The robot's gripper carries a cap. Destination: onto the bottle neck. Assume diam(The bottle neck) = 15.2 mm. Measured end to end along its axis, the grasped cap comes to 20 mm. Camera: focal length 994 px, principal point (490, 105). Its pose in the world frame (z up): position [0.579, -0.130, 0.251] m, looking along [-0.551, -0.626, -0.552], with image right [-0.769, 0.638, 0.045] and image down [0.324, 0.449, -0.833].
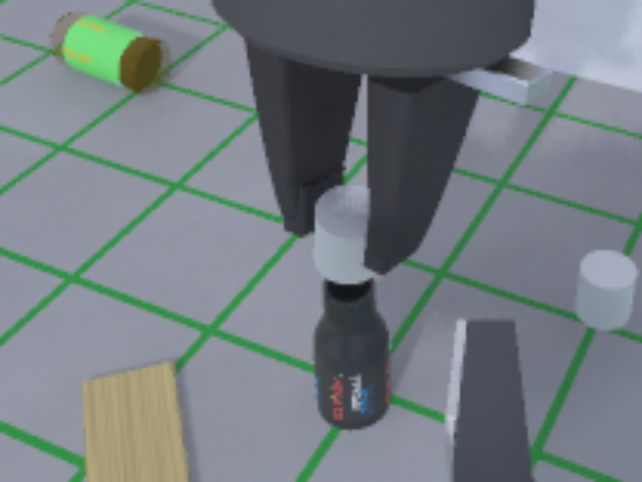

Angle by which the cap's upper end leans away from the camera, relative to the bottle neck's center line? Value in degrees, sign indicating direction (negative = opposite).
-9
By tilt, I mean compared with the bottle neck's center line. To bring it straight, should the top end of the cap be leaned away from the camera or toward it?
Lean it 9 degrees away from the camera.
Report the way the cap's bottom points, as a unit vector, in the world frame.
[-0.03, -0.17, -0.98]
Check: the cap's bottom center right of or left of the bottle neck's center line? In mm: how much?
Right, 0.4 mm
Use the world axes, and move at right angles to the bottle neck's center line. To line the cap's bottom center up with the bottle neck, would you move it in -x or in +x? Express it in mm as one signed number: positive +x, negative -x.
+0.7
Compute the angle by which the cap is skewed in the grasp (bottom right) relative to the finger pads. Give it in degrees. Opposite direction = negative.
-9
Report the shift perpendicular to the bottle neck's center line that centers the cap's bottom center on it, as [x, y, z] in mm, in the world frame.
[0.7, 0.4, 0.0]
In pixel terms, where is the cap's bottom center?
(348, 257)
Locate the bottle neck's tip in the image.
(348, 285)
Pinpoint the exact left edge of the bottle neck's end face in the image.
(321, 287)
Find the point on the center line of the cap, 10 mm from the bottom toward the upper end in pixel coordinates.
(349, 234)
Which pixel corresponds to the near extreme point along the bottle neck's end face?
(349, 304)
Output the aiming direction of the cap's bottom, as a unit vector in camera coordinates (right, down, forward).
[-0.13, 0.73, 0.67]
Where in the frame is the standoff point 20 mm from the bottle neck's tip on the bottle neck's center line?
(346, 232)
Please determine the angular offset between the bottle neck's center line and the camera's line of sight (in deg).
46°
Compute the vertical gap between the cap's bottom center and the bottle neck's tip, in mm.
10.1 mm
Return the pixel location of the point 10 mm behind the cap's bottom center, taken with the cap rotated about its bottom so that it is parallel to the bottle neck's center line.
(347, 230)
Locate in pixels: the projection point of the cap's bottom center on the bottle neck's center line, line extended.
(347, 258)
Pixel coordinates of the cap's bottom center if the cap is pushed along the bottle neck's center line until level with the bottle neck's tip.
(349, 283)
